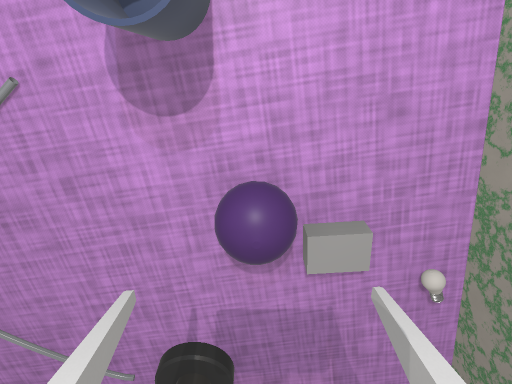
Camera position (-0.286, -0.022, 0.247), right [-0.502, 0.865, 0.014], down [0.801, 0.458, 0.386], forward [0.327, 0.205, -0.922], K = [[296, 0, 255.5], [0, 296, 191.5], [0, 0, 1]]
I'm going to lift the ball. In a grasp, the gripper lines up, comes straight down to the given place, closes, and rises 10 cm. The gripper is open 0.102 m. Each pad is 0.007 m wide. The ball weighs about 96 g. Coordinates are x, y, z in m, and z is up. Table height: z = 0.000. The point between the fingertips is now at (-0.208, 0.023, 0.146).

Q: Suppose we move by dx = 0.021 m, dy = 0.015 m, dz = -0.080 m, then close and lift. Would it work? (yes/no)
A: no
